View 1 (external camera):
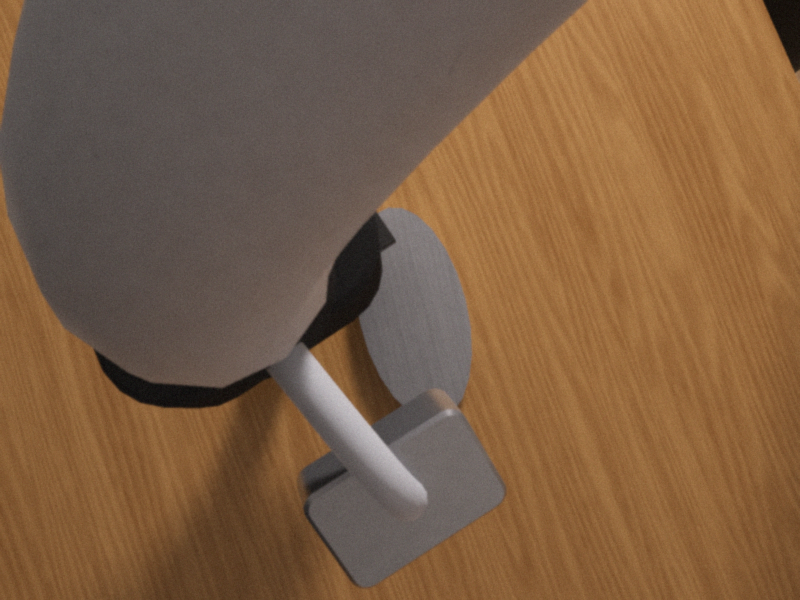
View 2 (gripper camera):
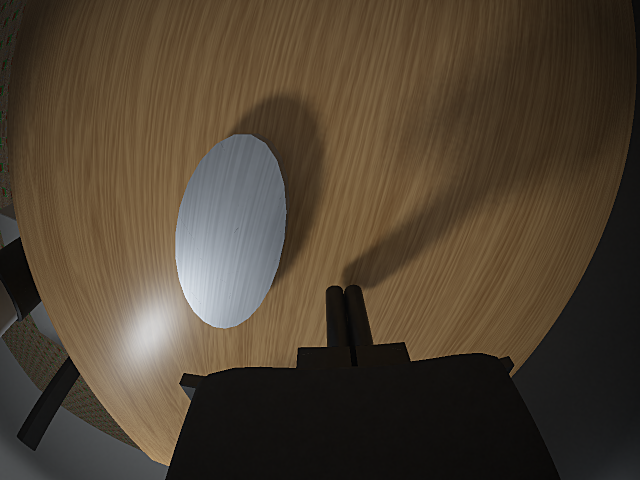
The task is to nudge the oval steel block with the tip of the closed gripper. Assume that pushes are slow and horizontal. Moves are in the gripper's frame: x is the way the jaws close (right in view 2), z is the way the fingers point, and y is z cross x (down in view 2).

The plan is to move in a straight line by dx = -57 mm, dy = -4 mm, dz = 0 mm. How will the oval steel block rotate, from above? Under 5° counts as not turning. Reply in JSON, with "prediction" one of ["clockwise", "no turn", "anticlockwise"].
{"prediction": "clockwise"}
